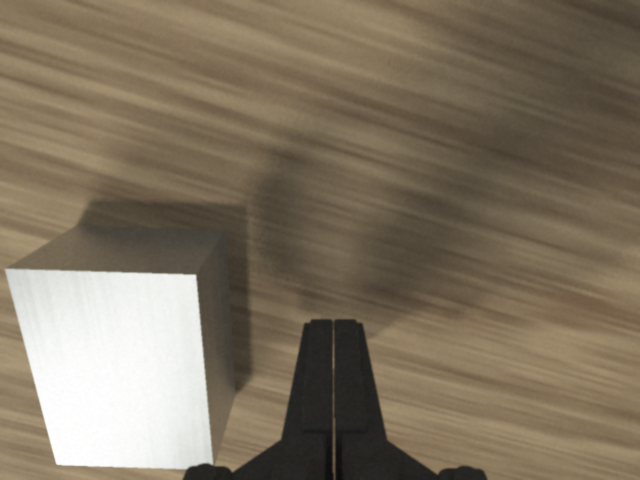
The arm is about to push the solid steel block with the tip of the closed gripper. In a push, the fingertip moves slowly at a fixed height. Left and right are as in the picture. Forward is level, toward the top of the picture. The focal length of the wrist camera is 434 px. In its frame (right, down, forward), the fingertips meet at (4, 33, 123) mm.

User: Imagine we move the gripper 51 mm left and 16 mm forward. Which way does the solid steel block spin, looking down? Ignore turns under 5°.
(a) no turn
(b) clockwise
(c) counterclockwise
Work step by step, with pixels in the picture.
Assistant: The push goes from (333, 355) to (146, 304).
In the picture, it goes mostly left.
The center of mass is at (143, 344). Projected to the push's height, it's at (139, 349).
The push's line passes above the center of mass.
Pushing left, above the center of mass, turns it counterclockwise.
Answer: c
